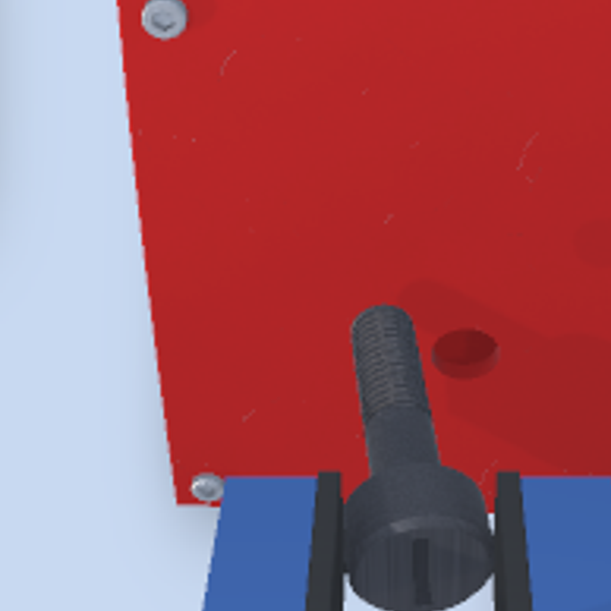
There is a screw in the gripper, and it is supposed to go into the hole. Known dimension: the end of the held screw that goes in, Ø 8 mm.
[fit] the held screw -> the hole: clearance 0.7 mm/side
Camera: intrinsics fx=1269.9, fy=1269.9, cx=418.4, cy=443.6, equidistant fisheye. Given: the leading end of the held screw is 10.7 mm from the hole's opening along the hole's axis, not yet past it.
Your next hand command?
Tilt the screw's rear end 7 deg left and 3 deg away from the camera, pivoting on its tip. Move the screw 11 mm right and 15 mm away from the camera. Then guide it straight in.
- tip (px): (381, 328)
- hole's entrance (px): (465, 354)
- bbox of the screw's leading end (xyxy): [350, 303, 412, 352]
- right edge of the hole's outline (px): (499, 353)
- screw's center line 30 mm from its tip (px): (411, 506)
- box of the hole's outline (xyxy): [431, 329, 499, 379]
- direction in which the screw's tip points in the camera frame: [-0.13, -0.69, 0.71]
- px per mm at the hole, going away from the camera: 5.4
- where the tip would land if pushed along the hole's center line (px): (382, 273)
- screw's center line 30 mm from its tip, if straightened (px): (379, 516)
